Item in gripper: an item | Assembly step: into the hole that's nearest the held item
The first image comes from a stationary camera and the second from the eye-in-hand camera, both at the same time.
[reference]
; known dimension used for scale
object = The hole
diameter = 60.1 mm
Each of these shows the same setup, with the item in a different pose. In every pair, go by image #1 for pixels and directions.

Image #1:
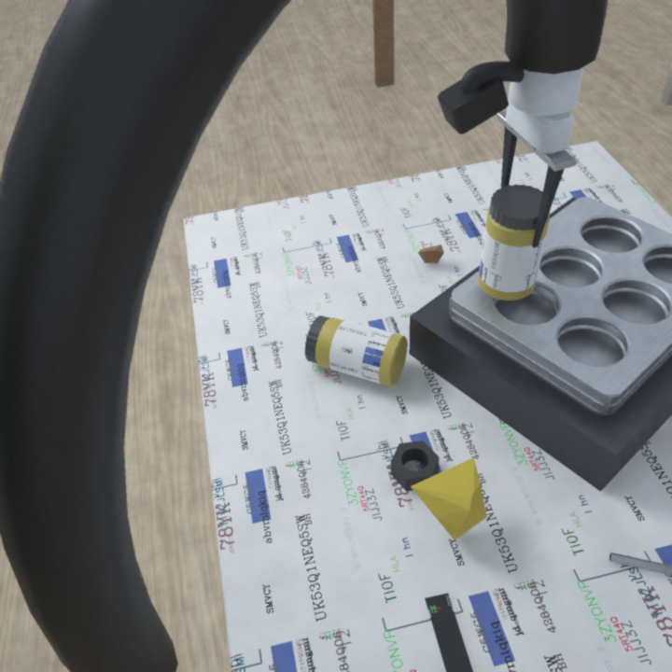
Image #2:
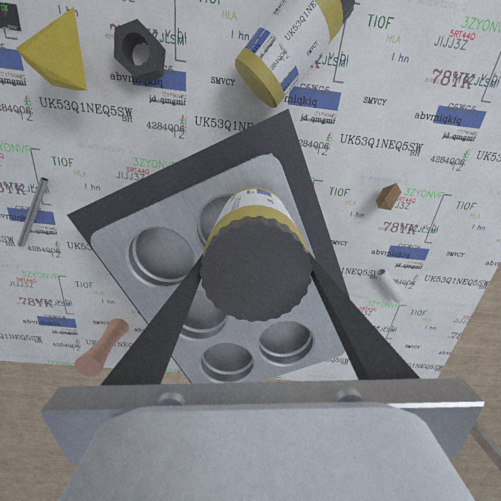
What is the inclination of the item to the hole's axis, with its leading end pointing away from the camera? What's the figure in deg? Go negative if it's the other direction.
0

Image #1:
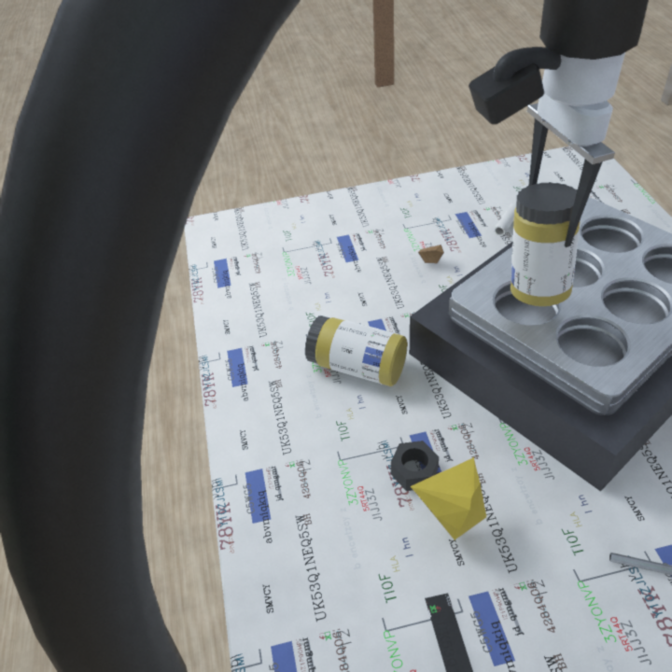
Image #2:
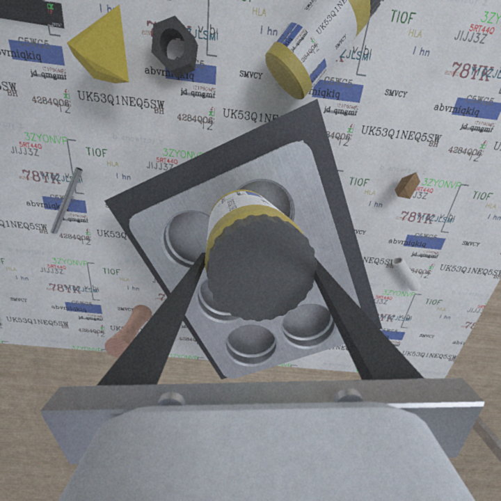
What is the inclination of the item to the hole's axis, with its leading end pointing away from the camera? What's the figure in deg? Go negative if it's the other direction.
-6

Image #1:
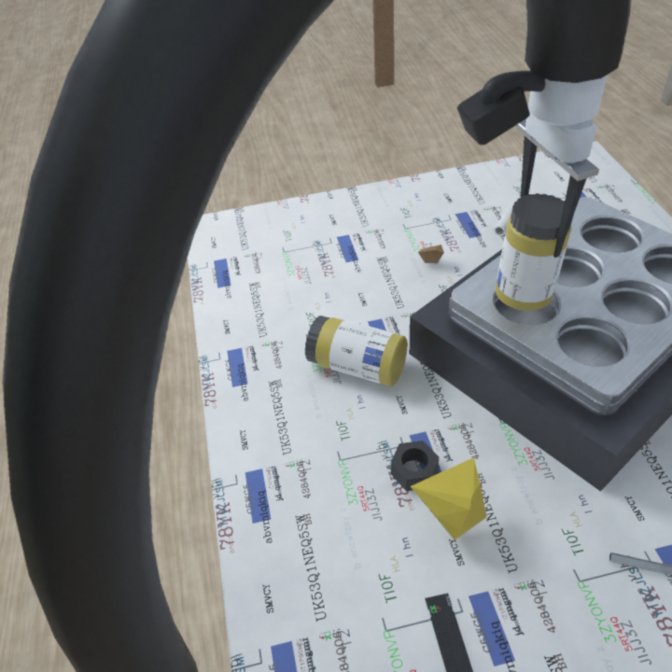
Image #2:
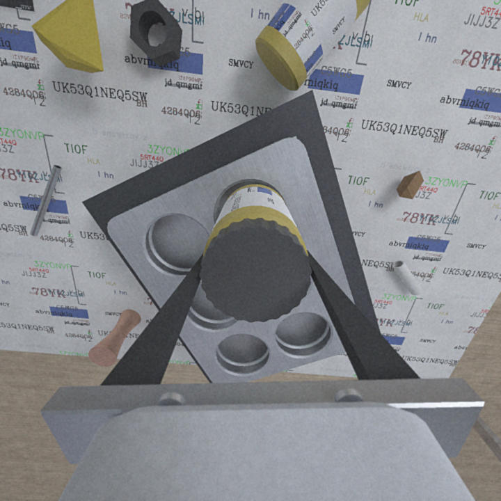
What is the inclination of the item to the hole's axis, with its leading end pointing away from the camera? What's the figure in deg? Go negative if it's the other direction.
-1

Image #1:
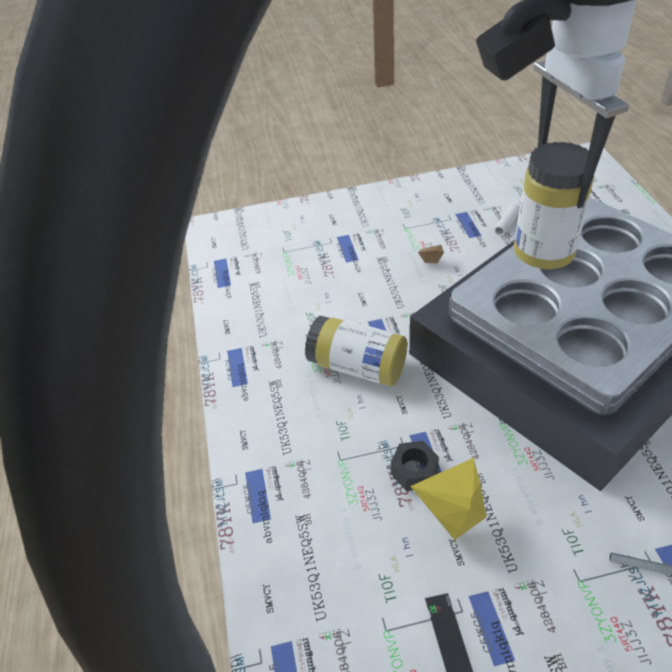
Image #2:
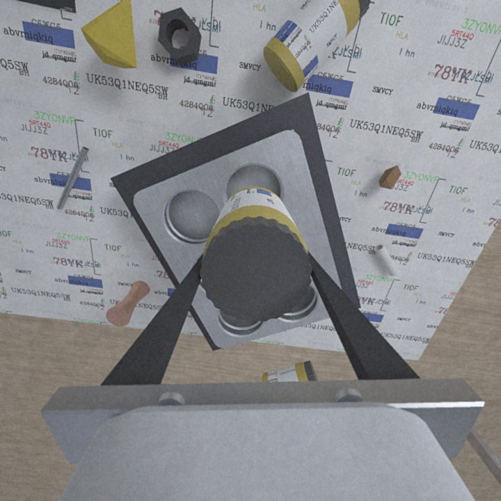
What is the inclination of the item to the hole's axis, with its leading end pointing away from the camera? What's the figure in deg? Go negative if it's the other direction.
0

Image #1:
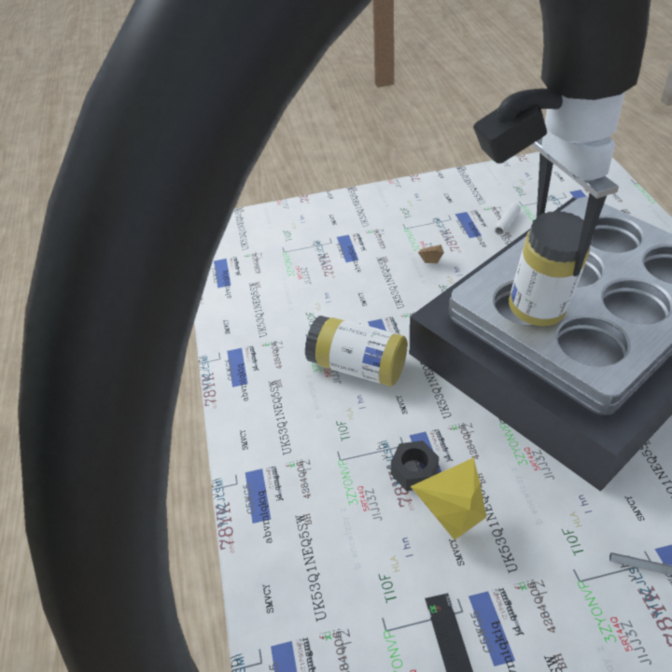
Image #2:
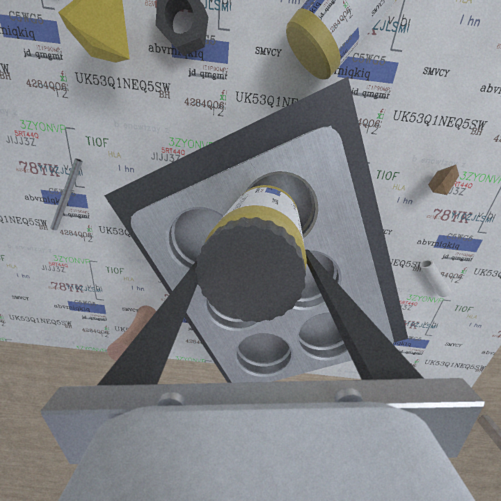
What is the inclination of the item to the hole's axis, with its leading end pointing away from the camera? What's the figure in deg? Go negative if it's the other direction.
4
